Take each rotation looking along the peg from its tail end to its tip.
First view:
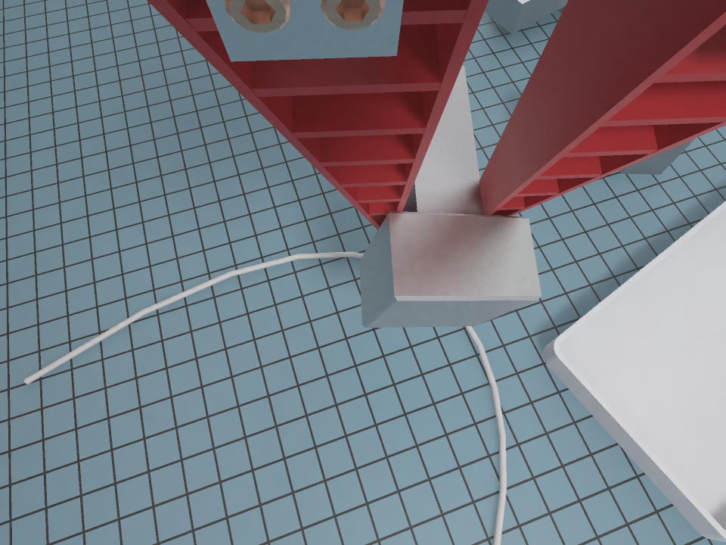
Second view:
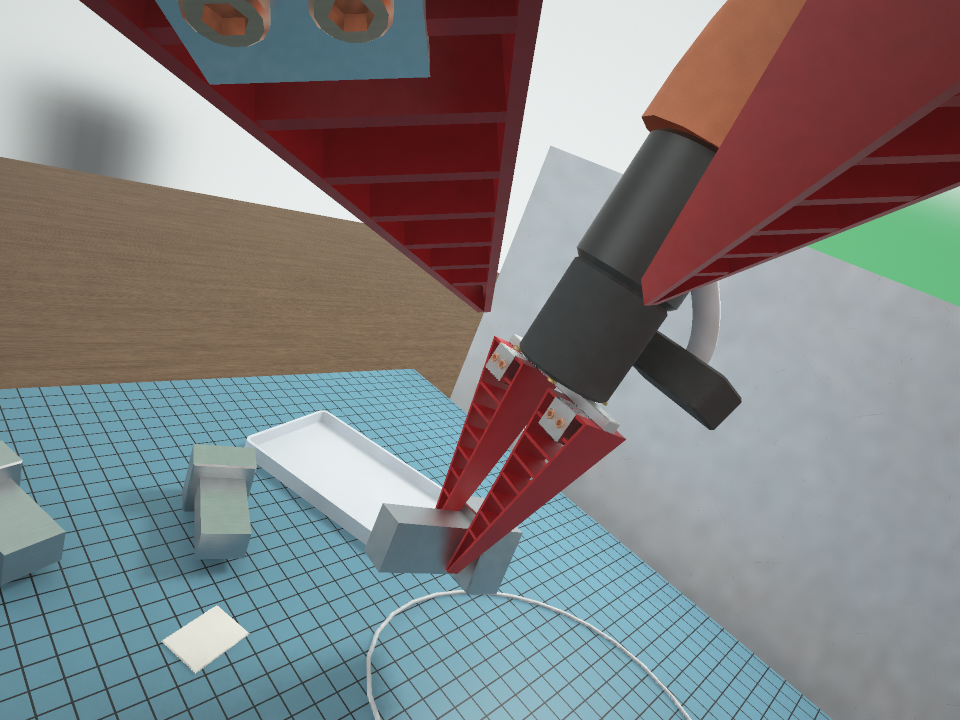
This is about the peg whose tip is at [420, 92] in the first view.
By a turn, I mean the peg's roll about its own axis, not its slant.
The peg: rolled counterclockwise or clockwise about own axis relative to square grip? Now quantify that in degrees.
Clockwise, 11°
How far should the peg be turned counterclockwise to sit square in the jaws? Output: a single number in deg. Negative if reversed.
11
